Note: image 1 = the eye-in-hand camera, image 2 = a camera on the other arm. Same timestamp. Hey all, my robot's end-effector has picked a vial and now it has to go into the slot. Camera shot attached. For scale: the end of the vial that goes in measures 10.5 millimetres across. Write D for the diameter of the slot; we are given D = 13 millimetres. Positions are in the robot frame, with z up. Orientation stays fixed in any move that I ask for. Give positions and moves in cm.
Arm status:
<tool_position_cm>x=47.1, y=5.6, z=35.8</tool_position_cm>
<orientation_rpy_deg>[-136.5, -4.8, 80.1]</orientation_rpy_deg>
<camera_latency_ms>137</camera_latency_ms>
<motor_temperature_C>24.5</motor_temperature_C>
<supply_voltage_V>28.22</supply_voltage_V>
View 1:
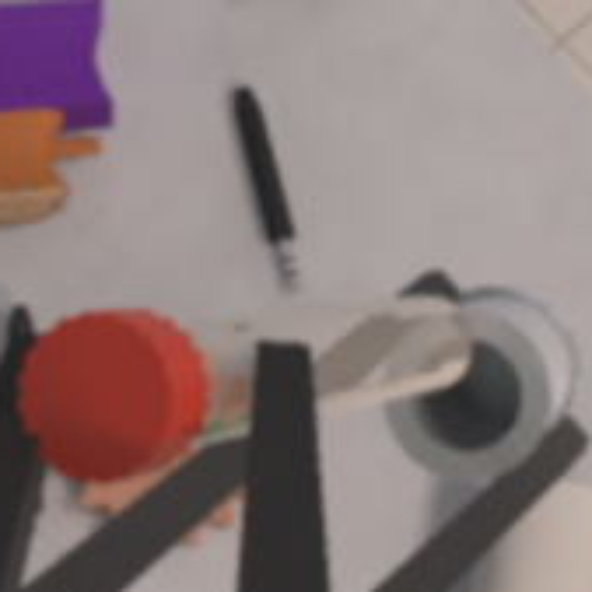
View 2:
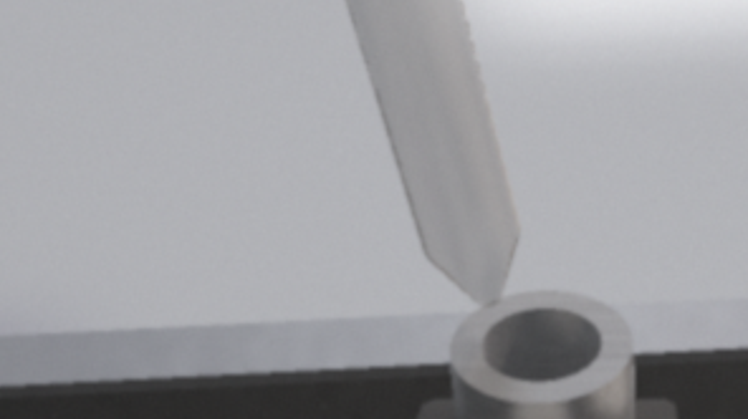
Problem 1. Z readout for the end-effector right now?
35.8 cm
